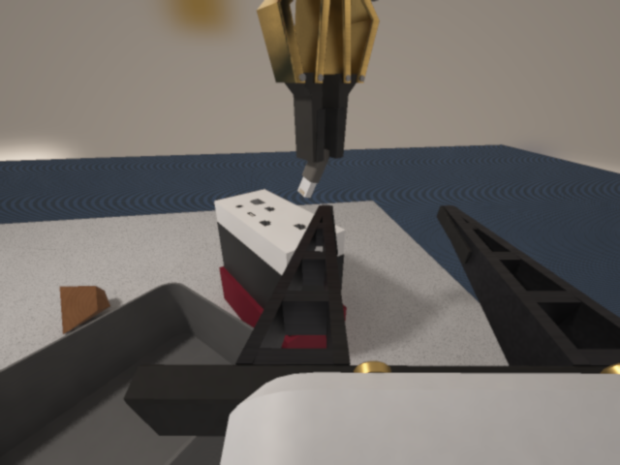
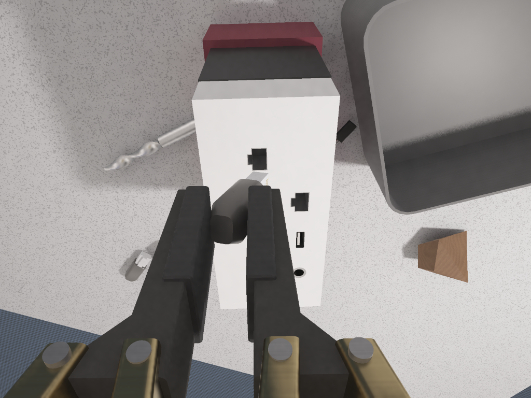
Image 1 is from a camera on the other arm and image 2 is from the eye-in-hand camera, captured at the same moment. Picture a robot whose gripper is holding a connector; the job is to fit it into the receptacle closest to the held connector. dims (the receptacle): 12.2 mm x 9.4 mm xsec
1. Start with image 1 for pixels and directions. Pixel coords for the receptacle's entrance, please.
(299, 226)
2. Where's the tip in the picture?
(303, 194)
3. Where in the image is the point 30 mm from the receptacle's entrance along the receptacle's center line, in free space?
(299, 197)
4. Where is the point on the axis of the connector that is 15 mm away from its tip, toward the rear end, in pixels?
(310, 179)
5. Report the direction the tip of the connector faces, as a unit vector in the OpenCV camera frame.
[-0.37, 0.82, 0.43]
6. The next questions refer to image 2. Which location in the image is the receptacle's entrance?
(259, 159)
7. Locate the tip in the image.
(260, 185)
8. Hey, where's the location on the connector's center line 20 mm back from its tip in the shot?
(245, 202)
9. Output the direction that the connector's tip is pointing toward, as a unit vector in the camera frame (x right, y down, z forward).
[0.26, -0.35, 0.90]
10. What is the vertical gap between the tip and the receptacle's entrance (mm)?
35.1 mm
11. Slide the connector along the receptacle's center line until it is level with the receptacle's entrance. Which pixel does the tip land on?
(259, 146)
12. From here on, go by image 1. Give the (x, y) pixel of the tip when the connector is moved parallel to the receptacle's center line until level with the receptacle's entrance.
(303, 229)
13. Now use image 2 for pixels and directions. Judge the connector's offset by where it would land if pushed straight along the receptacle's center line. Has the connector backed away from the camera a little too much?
No
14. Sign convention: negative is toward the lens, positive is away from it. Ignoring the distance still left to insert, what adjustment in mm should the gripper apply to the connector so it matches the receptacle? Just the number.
7.2
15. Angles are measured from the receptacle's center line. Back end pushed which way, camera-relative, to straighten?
Away from the camera.
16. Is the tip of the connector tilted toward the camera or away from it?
away
